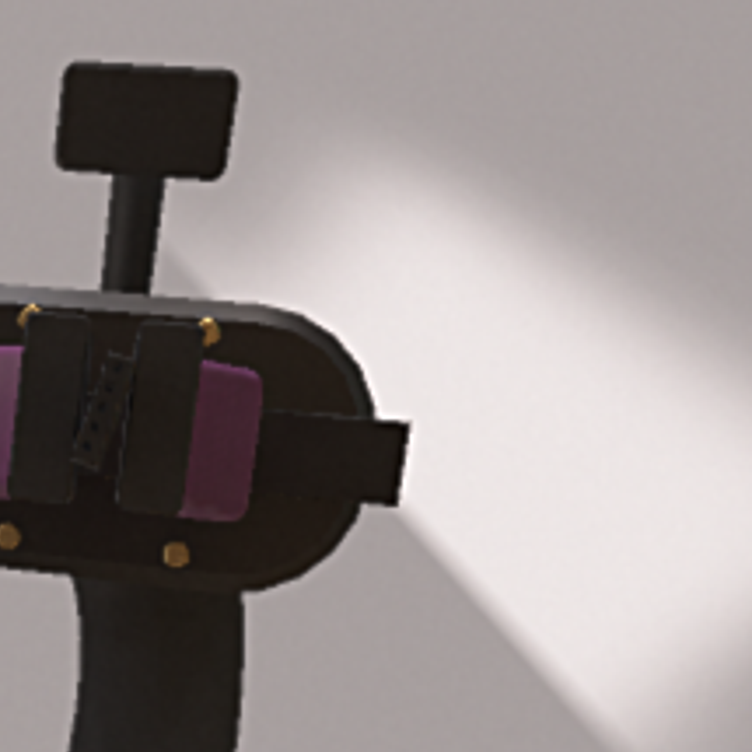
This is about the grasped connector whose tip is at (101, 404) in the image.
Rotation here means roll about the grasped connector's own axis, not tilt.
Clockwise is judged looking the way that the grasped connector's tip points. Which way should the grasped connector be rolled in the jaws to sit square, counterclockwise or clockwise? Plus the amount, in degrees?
clockwise, 14°

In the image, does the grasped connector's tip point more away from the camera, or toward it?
toward
